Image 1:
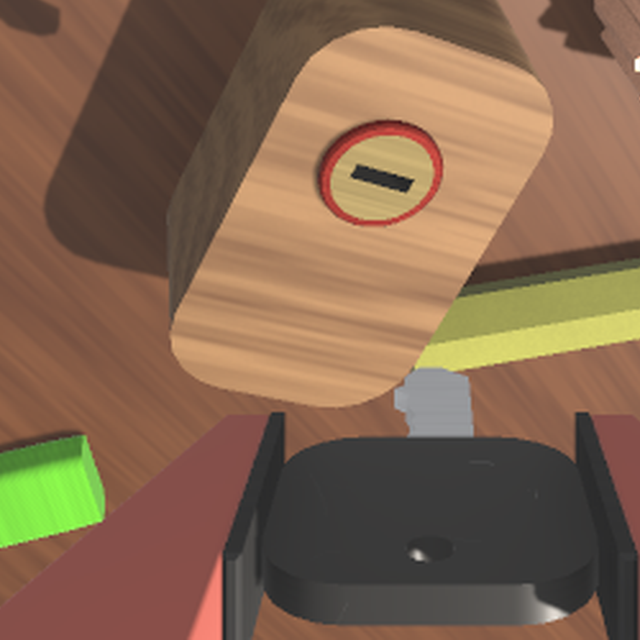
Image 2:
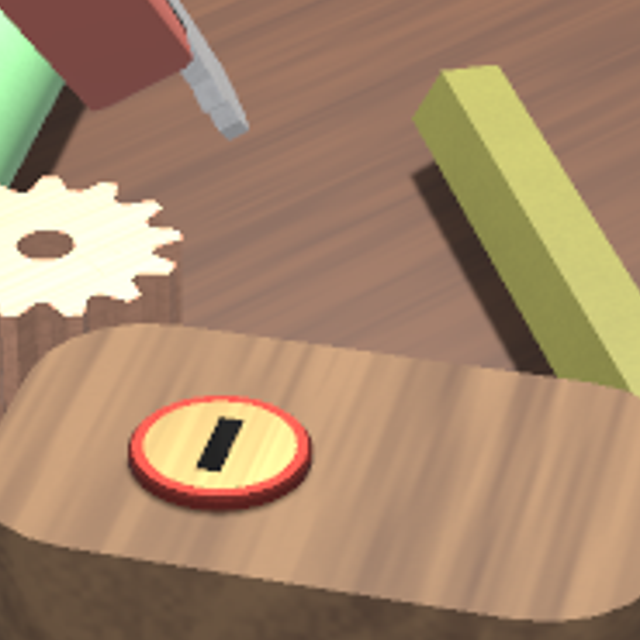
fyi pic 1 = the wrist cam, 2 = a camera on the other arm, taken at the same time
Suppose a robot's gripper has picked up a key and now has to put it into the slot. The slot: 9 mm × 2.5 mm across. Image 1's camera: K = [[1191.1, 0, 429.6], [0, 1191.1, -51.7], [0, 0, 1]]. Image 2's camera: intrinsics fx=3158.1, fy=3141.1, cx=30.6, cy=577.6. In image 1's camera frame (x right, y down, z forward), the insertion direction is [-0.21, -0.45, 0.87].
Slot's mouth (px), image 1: (382, 178)
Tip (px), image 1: (430, 376)
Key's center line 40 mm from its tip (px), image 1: (430, 555)
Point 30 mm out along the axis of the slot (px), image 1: (427, 335)
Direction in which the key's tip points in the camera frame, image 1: [0.00, 0.00, 1.00]
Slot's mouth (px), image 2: (220, 444)
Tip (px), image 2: (236, 126)
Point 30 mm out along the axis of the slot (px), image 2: (218, 171)
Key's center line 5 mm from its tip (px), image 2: (213, 90)
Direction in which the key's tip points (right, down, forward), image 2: [0.45, 0.52, 0.72]
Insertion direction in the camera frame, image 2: [0.04, 0.79, 0.61]
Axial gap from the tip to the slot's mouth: 34.8 mm
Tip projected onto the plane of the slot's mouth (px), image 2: (236, 446)
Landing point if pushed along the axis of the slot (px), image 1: (377, 187)

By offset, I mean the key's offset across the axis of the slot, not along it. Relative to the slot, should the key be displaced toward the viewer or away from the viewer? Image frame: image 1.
Toward the viewer

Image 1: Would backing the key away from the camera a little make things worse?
Yes

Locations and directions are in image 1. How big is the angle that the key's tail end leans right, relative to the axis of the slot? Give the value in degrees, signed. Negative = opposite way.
-5

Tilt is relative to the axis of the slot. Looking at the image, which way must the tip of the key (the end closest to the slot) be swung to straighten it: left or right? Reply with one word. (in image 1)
left

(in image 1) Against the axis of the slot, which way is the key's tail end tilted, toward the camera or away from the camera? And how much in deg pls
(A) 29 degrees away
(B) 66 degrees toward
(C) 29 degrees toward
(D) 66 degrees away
C

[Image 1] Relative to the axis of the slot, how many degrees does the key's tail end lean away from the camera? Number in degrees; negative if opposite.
-29

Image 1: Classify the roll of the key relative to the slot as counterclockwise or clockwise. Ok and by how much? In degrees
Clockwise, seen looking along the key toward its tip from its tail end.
Counterclockwise, 24 degrees

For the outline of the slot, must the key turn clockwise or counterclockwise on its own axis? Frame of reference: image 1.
Clockwise

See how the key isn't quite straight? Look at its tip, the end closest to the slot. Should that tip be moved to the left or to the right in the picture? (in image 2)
Left

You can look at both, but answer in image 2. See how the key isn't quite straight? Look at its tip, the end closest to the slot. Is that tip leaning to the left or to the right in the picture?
Right

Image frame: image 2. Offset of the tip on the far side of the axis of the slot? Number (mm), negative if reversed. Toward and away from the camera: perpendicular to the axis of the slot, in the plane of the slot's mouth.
-0.4
